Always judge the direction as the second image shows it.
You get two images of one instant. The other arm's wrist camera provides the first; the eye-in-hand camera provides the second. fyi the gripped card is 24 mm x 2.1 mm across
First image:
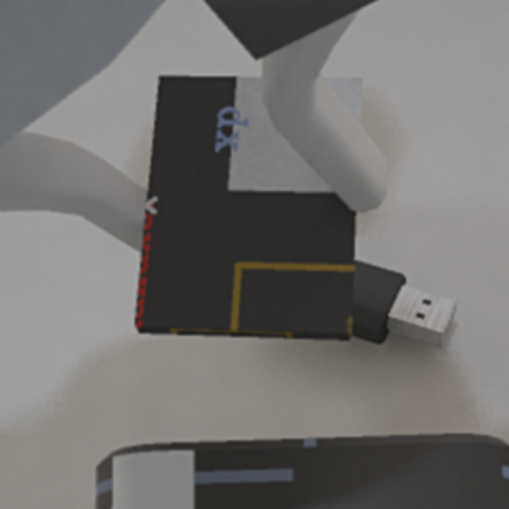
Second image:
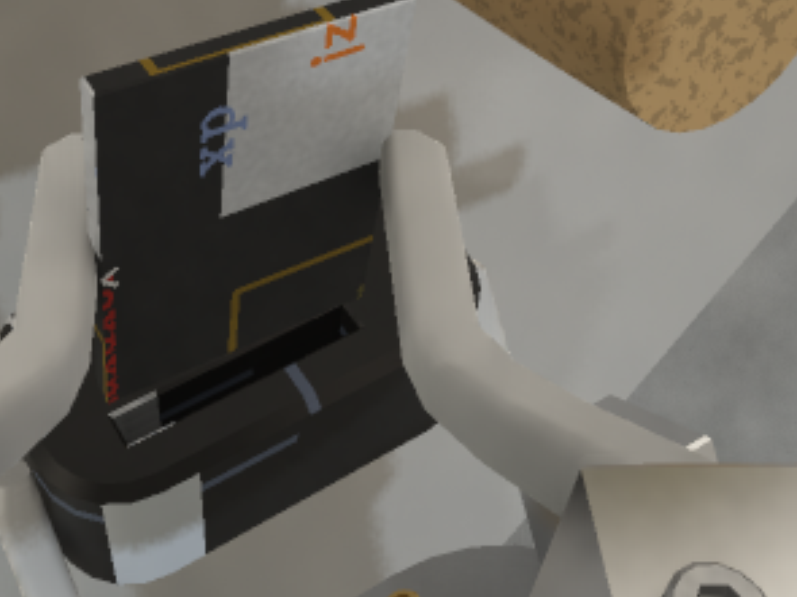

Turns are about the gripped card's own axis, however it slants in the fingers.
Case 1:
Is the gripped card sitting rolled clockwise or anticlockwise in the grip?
anticlockwise
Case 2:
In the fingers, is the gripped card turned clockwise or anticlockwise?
anticlockwise
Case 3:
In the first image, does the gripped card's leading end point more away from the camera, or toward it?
toward
